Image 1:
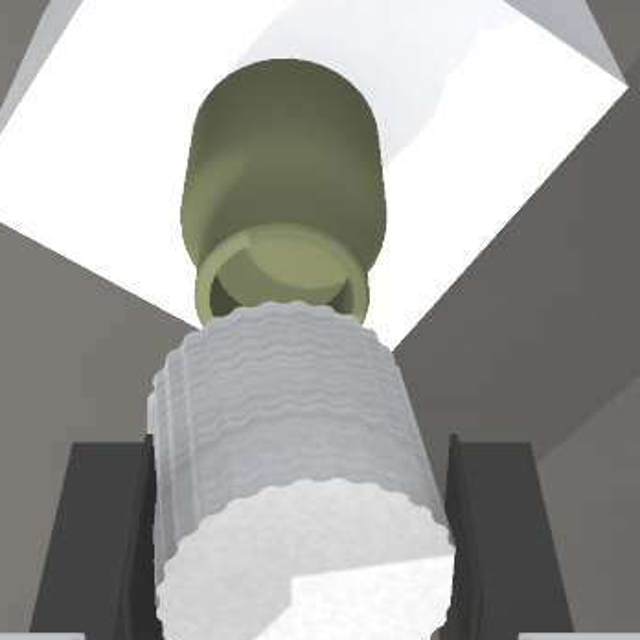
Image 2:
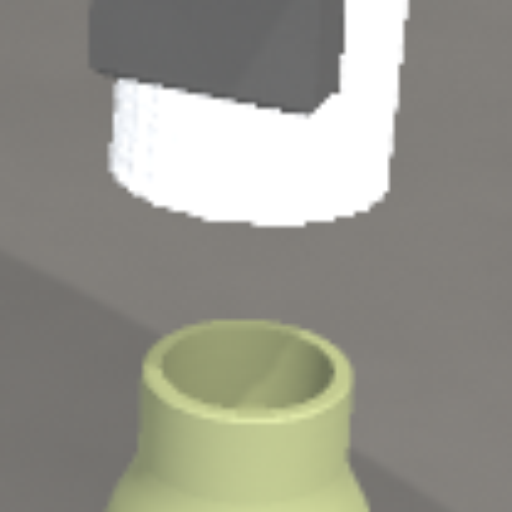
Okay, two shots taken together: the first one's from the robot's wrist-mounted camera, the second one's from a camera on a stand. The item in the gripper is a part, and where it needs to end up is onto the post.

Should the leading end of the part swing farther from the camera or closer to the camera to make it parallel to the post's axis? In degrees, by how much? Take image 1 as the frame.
Closer, 1°
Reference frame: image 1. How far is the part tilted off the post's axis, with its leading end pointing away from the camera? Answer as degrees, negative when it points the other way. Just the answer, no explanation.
1
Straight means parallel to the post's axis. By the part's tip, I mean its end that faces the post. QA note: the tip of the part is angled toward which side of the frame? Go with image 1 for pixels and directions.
Left
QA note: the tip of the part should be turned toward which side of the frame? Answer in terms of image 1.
Right
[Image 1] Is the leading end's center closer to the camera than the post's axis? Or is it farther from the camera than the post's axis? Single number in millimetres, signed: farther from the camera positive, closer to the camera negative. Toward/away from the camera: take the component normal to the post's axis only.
-1.0
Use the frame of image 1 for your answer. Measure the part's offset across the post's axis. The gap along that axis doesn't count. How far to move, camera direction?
1.0 mm away from the camera.
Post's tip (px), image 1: (281, 300)
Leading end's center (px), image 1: (276, 407)
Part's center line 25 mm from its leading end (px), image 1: (307, 581)
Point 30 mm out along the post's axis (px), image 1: (277, 468)
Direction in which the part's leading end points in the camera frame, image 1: [-0.13, -0.54, 0.83]
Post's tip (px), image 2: (247, 367)
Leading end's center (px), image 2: (248, 174)
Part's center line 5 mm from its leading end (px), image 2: (252, 126)
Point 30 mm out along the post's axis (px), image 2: (263, 96)
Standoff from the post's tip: 21.5 mm
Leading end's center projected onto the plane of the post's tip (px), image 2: (237, 366)
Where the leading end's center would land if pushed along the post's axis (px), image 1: (279, 293)
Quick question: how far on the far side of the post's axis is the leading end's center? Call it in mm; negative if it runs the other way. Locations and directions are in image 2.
0.1
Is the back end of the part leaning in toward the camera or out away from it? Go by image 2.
away
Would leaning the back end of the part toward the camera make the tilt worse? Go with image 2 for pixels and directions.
No
